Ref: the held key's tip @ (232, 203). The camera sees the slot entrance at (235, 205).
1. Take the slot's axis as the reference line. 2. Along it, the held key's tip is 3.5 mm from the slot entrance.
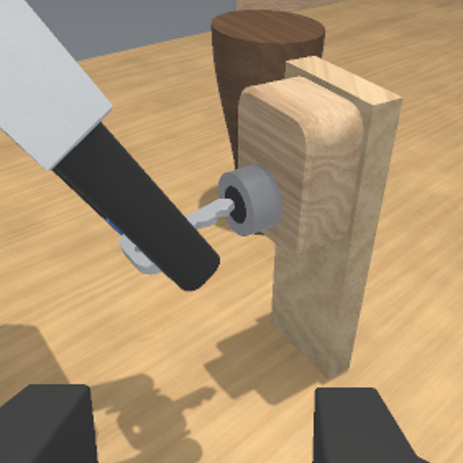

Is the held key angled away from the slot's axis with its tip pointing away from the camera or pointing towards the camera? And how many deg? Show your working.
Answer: If it were straight, the held key would be seen about 62° from end-on
It's seen about 69° from end-on
Its rear end leans 69 - 62 = 7° away from the camera, so its tip points towards the camera
=> towards, 7°

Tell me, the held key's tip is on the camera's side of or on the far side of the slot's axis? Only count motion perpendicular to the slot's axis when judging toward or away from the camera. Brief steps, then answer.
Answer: Tip at (232, 203), slot at (235, 205)
Gap along the axis ≈ 3.5 mm
Pushed straight in, it lands at (240, 200)
Its miss has a component of 6.0 px towards the camera
Scale that way ≈ 1.29 px/mm
Offset = 6.0 / 1.29 = 4.7 mm
=> camera's side

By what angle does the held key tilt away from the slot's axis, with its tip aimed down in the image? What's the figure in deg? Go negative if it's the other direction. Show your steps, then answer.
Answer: Tip at (232, 203)
30 mm back along its center line: (161, 241)
If it were straight, that would be at (157, 227)
The difference has a component of 14.8 px down in the image
At about 2.99 px/mm, that's 14.8 / 2.99 = 4.9 mm
Its rear end leans asin(4.9 / 30) = 9° that way, so its tip points up in the image
=> -9
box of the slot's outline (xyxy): [229, 196, 242, 213]
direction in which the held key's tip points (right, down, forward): [0.79, -0.51, 0.33]
